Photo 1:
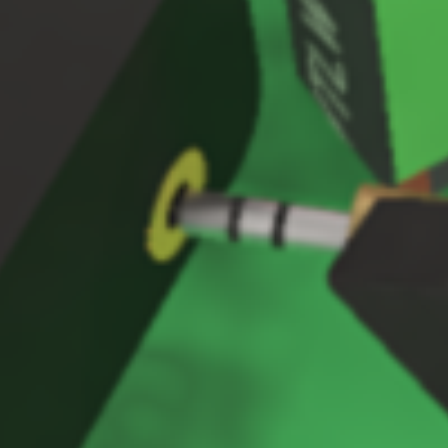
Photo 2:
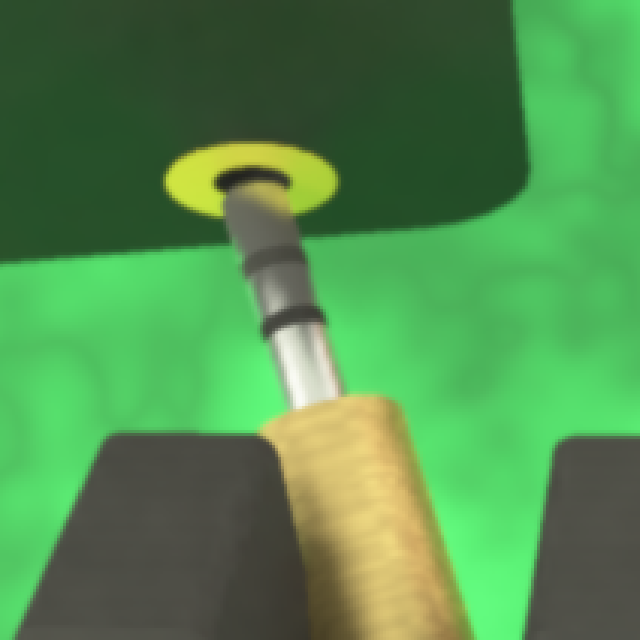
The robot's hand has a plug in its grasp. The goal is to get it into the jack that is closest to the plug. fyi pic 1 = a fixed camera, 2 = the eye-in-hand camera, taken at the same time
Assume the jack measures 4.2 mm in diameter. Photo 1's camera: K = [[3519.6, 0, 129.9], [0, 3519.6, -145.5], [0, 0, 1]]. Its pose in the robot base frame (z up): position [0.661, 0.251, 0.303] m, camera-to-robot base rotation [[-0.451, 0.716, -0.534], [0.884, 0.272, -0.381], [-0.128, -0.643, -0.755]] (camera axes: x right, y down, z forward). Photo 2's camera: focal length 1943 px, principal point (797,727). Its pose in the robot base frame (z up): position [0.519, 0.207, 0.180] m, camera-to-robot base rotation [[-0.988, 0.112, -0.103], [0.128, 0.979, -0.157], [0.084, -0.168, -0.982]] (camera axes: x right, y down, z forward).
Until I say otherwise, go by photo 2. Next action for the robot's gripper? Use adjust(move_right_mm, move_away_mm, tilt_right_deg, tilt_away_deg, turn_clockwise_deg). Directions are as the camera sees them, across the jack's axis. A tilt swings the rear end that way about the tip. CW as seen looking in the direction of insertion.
adjust(0.1, -0.2, -11, 2, 0)

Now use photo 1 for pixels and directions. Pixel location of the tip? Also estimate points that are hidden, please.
(181,209)

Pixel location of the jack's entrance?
(177,205)

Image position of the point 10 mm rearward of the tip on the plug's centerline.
(306,229)

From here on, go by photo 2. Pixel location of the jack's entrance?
(252,182)

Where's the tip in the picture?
(251,190)

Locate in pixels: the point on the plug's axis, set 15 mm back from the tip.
(331,446)

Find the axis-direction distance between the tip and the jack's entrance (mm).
0.4

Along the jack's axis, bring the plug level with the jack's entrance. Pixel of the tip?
(250,184)

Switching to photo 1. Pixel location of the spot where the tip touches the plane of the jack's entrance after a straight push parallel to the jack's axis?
(176,208)

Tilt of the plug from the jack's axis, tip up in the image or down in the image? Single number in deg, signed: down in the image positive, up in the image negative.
9.9

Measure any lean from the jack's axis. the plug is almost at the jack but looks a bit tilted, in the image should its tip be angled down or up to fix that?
its tip should be angled up.
